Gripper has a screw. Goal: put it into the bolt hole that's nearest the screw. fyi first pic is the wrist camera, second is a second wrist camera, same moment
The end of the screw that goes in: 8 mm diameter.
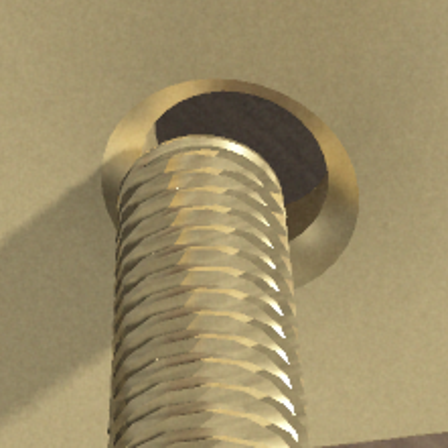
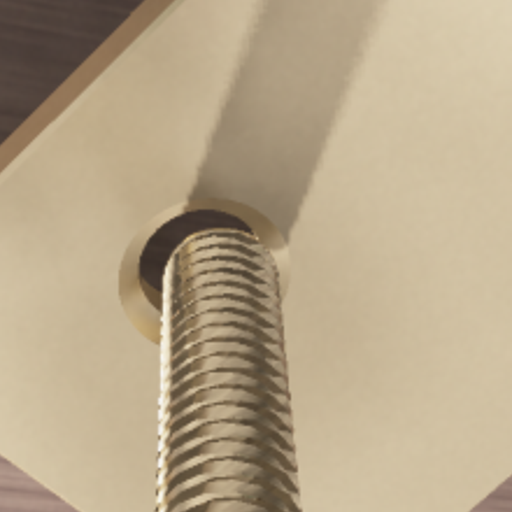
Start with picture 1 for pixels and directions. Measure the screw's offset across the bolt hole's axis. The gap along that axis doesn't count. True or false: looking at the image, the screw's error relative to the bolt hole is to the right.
False
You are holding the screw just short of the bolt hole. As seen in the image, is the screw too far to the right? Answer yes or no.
No
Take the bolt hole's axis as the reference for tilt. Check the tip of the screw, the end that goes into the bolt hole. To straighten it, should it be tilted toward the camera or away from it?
Toward the camera
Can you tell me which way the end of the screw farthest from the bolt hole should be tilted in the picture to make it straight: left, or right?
Left
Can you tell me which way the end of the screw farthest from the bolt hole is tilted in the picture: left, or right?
Right
